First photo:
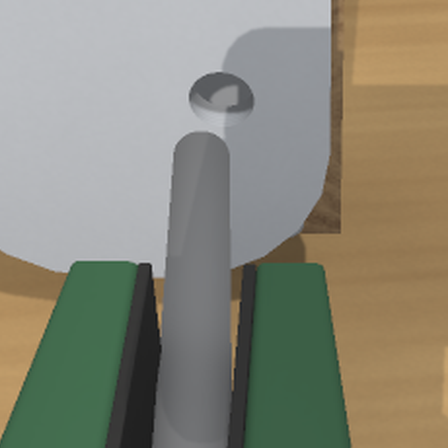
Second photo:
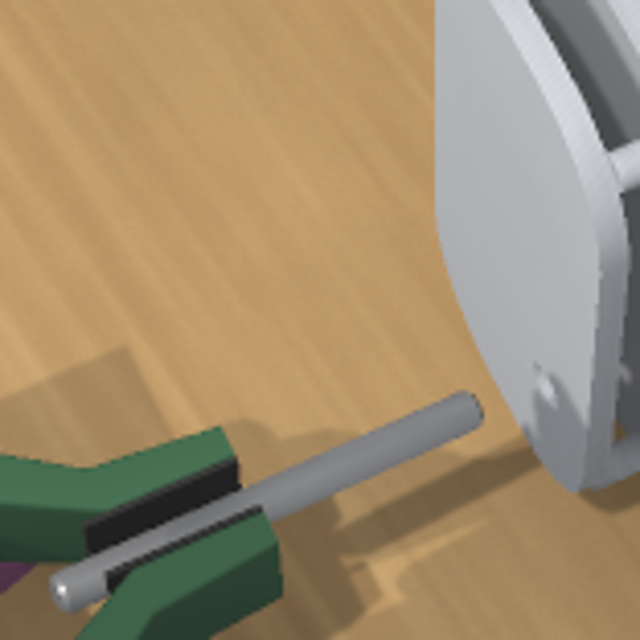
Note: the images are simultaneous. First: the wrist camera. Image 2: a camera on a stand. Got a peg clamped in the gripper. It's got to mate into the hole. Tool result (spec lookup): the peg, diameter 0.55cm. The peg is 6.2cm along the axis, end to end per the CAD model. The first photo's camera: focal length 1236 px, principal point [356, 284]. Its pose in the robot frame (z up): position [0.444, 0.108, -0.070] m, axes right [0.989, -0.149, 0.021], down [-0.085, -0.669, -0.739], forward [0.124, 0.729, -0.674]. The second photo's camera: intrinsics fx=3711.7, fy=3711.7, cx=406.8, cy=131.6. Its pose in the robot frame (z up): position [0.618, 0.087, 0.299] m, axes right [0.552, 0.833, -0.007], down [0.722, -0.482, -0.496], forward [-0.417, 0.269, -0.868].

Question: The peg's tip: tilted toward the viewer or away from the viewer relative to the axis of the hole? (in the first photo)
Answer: away

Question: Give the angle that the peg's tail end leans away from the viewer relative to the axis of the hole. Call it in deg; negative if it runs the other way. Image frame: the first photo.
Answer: -9

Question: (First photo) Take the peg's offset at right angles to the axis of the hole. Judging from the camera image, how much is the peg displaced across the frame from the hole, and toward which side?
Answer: 1 mm toward the left

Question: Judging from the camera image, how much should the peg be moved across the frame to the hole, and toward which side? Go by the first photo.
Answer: 1 mm toward the right

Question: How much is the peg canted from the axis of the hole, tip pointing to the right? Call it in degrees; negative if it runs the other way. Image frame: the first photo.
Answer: -3

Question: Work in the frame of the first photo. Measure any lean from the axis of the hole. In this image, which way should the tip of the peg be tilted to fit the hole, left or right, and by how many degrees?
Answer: Right, 3 degrees
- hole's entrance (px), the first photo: [221, 100]
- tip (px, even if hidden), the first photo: [201, 152]
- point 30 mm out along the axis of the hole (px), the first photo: [197, 294]
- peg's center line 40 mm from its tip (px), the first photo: [193, 410]
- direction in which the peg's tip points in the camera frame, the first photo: [-0.09, -0.55, 0.83]
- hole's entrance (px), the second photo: [546, 386]
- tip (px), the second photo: [475, 407]
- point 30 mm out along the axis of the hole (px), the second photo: [340, 477]
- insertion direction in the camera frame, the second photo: [0.90, -0.38, 0.21]
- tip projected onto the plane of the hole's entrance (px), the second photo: [541, 378]
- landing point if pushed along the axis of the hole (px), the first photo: [209, 97]

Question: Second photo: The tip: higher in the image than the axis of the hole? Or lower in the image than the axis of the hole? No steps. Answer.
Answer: higher

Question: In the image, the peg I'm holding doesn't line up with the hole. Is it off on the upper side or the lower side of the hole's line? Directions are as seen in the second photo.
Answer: upper
